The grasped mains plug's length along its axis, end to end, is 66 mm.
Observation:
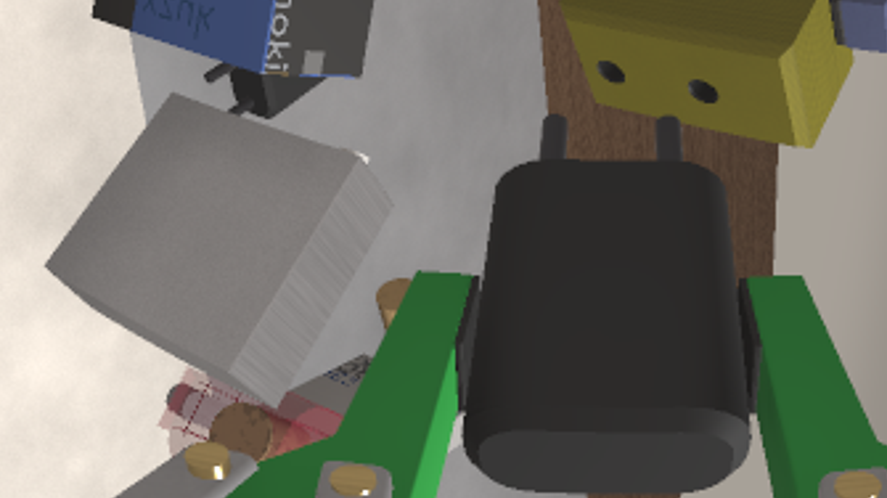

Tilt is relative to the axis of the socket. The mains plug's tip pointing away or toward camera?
away

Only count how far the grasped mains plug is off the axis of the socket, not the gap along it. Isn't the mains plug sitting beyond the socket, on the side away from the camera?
No

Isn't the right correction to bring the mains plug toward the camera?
No

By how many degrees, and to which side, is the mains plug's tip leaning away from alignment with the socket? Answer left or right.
22 degrees, left

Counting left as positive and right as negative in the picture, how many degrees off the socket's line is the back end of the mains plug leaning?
-22°

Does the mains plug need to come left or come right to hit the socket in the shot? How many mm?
Right, 2.4 mm

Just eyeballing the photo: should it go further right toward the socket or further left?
It should go further right.

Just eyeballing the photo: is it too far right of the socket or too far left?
It's too far left.

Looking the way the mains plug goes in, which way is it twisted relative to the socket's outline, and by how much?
Clockwise, 14°

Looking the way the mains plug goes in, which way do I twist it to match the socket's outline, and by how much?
Counterclockwise, 14°

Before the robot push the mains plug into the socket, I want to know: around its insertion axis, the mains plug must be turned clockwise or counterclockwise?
Counterclockwise
